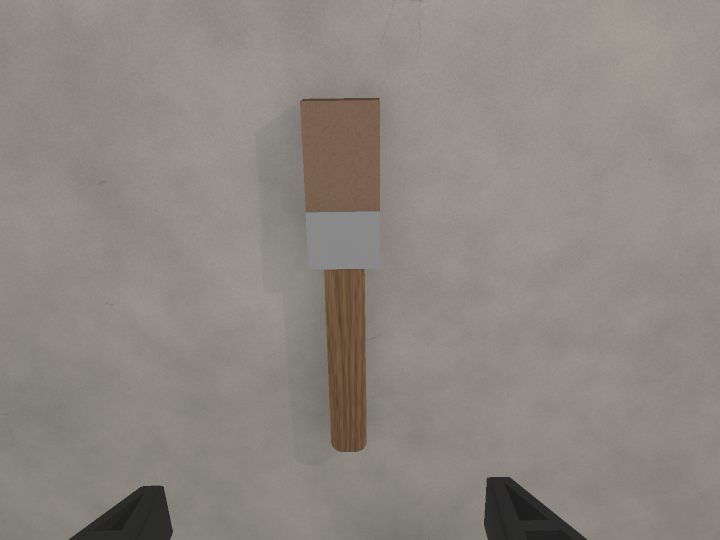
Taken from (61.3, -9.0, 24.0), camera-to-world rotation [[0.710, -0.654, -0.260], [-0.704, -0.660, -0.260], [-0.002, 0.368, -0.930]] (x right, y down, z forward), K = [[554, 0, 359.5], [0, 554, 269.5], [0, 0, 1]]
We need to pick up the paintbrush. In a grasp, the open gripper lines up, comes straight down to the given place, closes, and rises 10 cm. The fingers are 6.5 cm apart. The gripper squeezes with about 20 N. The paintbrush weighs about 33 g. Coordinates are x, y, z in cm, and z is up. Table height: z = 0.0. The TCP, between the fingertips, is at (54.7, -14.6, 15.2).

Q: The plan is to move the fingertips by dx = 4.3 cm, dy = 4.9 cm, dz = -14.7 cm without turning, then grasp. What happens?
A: It's held firmly, and lifts cleanly.

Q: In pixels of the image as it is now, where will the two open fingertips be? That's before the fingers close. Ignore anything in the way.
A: (255, 111) and (413, 105)
